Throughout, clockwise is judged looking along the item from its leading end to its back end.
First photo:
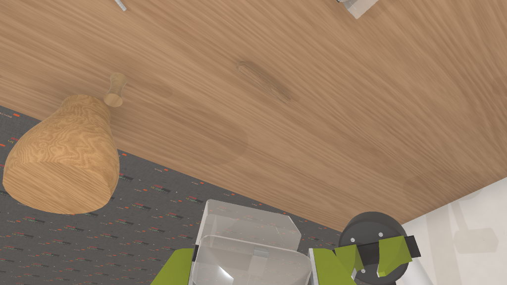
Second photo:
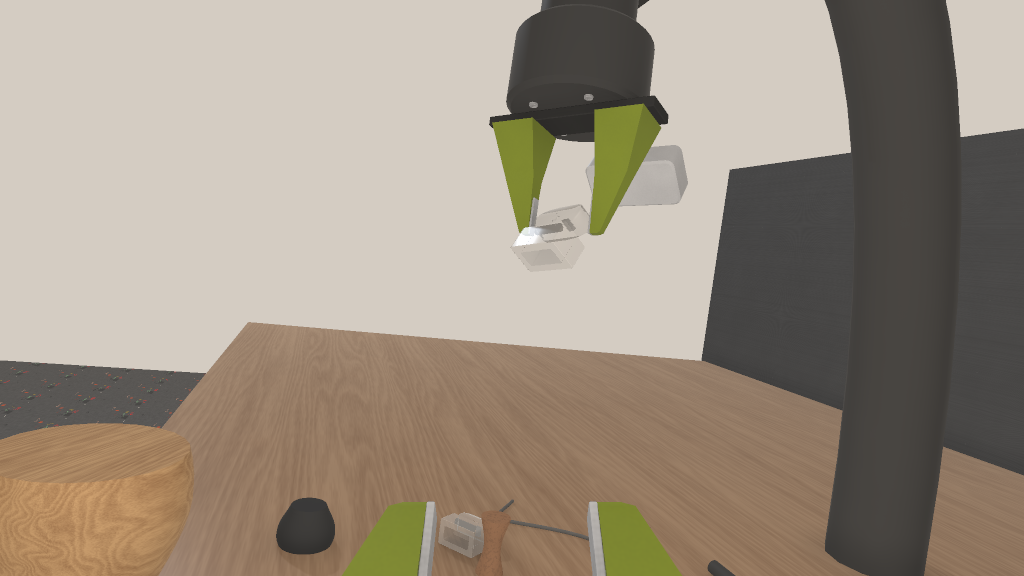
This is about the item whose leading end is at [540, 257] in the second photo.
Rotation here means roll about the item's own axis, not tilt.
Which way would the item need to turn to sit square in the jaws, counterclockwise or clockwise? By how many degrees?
Clockwise, 15°

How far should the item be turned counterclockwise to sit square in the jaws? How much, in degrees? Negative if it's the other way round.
-15
